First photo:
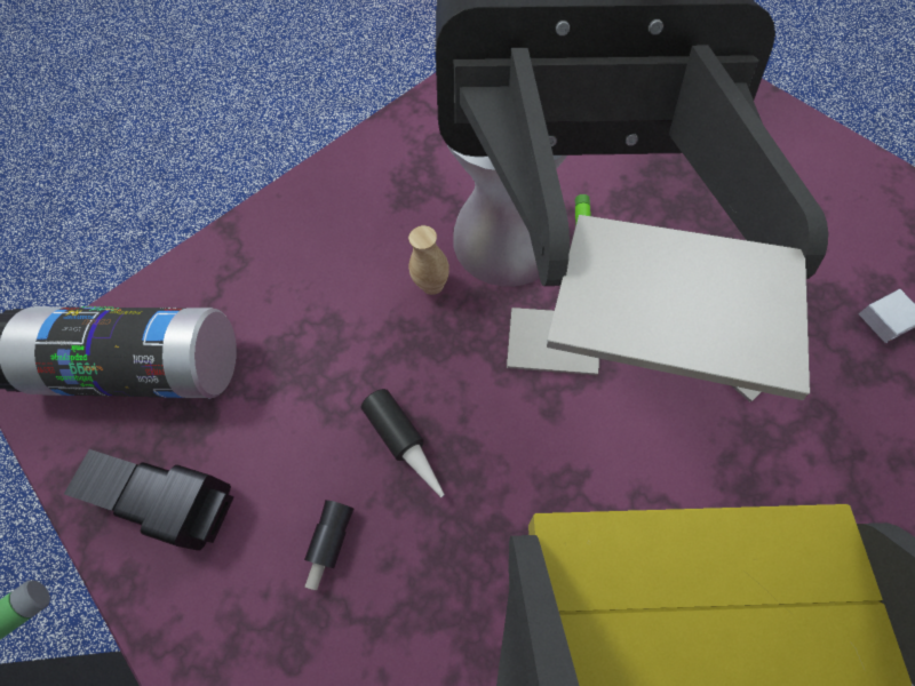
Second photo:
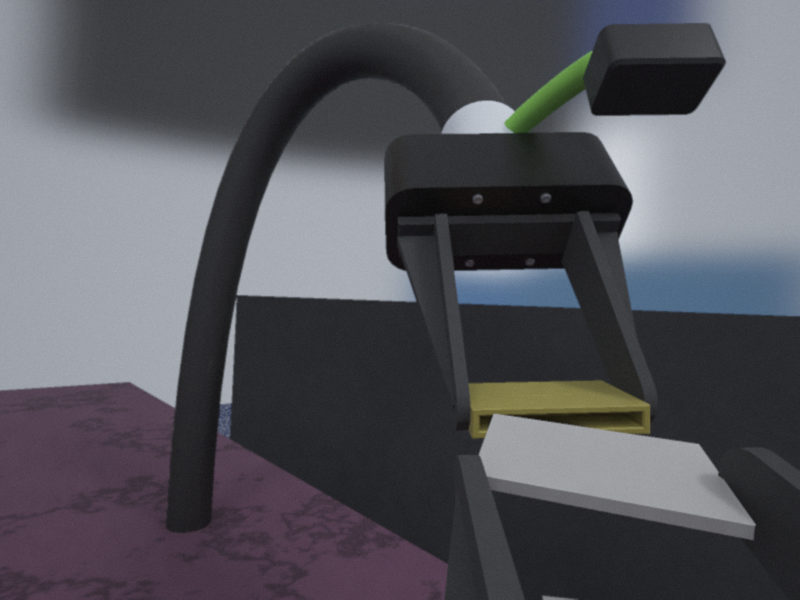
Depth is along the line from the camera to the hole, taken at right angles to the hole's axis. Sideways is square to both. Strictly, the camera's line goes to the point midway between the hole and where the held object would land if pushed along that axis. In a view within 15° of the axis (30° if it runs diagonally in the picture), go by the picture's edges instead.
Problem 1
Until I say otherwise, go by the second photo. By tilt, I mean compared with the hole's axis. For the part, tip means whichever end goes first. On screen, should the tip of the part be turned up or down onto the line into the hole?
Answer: down

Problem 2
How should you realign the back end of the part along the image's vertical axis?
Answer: Tilt it up

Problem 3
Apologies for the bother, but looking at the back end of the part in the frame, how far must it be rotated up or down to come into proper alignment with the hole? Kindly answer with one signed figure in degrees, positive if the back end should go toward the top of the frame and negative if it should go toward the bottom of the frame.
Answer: +4°

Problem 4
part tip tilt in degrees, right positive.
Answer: 18

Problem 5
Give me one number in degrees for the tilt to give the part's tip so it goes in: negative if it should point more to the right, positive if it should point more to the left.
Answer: +18°

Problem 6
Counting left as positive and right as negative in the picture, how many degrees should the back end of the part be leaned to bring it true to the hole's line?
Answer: -18°

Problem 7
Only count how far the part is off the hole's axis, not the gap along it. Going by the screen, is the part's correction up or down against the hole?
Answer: The correction is down on the screen.

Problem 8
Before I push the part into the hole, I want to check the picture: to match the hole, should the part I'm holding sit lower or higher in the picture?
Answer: lower

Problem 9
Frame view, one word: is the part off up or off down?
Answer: up

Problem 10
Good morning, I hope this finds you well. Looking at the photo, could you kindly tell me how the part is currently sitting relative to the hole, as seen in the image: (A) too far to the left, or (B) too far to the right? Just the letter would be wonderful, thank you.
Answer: A

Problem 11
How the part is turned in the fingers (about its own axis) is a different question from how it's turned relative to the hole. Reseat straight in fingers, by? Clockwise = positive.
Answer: -4°

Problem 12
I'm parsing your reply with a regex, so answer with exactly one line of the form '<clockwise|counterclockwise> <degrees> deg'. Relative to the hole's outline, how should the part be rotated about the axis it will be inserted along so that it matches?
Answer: counterclockwise 5 deg
